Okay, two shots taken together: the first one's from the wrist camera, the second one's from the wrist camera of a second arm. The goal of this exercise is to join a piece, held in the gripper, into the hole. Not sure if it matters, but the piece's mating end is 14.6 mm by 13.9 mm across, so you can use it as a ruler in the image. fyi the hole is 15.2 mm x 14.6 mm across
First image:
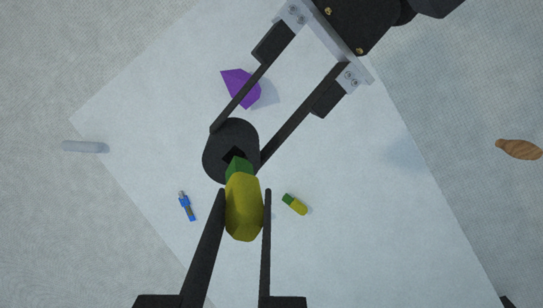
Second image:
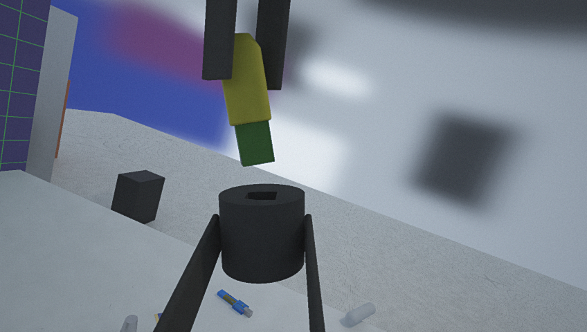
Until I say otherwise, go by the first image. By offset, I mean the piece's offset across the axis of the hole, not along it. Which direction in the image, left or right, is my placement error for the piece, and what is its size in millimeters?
Right, 3.2 mm
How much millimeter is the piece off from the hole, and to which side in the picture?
3.2 mm to the right
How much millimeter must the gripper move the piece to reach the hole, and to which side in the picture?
3.2 mm to the left
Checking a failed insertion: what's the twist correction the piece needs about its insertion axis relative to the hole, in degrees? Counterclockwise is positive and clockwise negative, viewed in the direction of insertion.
-16°
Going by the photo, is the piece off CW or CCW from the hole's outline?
It's off 16° CCW.
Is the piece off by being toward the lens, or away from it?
Toward the lens, 2.7 mm.
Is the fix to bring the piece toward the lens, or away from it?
Away from the lens, 2.7 mm.
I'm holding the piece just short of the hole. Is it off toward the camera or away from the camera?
It's off toward the camera.
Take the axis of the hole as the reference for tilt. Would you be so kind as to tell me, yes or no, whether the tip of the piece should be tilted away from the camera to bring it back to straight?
Yes
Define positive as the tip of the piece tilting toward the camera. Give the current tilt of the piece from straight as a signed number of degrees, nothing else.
5
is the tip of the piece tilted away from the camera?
no
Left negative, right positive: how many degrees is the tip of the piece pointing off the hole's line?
-7°
